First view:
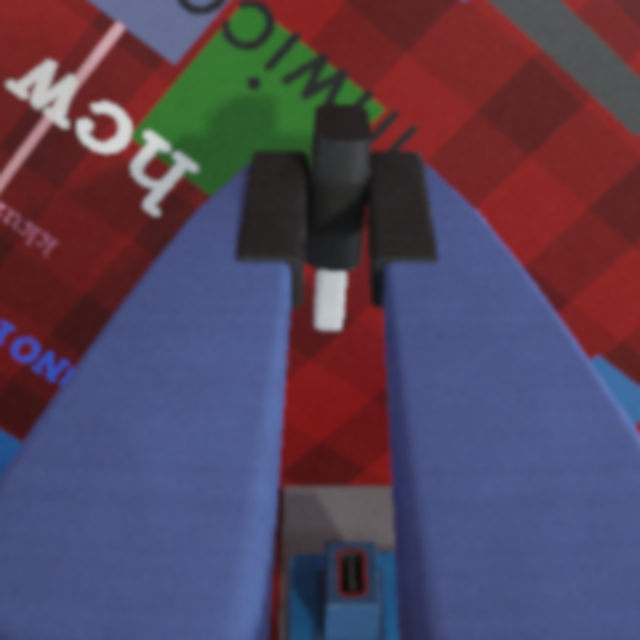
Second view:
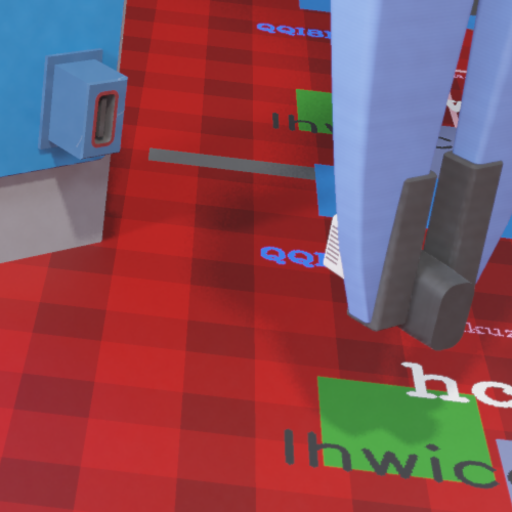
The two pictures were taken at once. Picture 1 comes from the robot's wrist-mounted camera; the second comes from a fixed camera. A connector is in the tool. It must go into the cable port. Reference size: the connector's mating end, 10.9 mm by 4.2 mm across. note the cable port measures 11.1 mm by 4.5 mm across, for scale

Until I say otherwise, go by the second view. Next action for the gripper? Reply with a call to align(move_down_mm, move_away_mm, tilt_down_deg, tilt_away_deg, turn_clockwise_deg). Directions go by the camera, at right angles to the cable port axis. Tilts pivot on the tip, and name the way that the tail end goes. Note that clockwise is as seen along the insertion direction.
align(2.5, -5.3, -3, 2, -1)
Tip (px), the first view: [327, 310]
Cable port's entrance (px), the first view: [352, 572]
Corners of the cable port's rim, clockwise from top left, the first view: [340, 551], [362, 551], [363, 593], [341, 593]
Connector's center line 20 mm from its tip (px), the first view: [336, 201]
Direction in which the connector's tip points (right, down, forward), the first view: [-0.06, 0.90, 0.44]
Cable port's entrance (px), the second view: [104, 119]
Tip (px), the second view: [335, 238]
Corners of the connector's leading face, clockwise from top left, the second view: [332, 214], [349, 211], [338, 262], [321, 265]
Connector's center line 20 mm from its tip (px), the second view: [404, 284]
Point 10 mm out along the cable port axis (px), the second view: [132, 135]
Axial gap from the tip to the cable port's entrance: 67.9 mm
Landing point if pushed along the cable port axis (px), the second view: [125, 118]
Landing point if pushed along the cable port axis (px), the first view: [323, 570]
